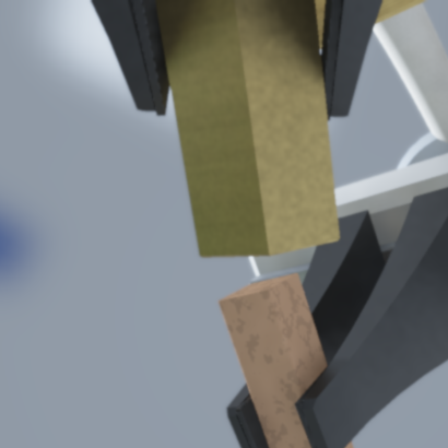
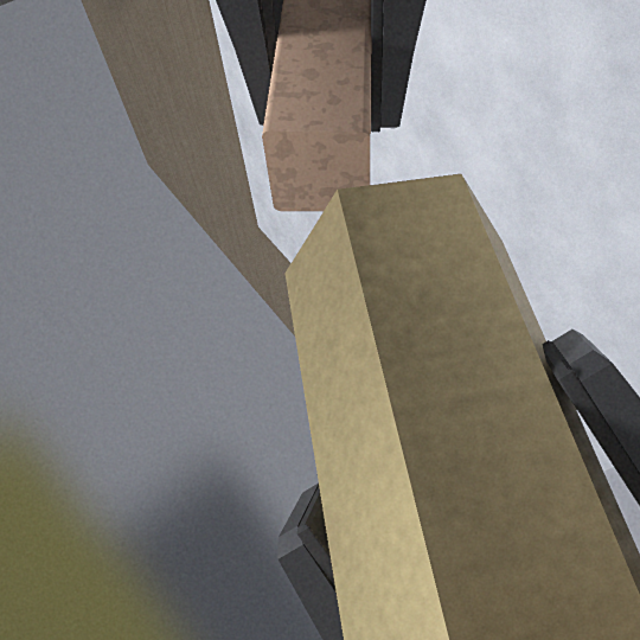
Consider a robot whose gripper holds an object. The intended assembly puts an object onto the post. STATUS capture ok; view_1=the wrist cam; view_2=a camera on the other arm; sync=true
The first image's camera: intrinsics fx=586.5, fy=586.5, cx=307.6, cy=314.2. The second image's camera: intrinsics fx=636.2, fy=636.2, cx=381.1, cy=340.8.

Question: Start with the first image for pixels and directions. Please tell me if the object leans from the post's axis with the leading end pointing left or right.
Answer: left
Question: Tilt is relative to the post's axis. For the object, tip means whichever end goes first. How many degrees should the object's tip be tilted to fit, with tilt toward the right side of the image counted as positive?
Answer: 10°
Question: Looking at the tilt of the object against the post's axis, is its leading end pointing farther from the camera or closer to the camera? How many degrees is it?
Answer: farther, 6°
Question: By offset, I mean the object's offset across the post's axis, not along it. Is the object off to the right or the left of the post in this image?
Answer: The right
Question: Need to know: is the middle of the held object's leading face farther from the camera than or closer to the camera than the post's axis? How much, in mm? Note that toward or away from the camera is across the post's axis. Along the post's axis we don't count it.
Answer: closer, 7.5 mm
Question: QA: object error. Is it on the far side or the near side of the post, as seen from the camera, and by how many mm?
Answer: Near side, 7.5 mm
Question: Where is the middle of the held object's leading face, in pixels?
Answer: [270, 243]
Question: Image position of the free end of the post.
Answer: [258, 286]
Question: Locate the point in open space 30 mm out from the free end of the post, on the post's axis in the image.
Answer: [190, 84]
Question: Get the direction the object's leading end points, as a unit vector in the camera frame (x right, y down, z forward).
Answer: [0.12, 0.95, 0.28]
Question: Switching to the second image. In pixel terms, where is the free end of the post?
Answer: [319, 174]
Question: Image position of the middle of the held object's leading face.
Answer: [395, 254]
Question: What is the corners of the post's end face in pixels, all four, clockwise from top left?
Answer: [260, 130], [370, 132], [370, 212], [274, 211]
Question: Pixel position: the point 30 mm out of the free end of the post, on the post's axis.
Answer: [296, 480]
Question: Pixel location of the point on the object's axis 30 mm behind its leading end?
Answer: [493, 580]
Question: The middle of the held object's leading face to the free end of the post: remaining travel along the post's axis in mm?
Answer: 6.1 mm
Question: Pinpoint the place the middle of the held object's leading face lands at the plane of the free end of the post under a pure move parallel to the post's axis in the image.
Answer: [394, 208]
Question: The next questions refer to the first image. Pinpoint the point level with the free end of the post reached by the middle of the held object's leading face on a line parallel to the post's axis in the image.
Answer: [284, 285]
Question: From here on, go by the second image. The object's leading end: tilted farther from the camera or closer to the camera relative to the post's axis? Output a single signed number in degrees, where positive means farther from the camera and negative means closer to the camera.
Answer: 1
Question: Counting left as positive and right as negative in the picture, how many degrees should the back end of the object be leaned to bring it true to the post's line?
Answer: 12°
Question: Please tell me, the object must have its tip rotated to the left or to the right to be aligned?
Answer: To the right.
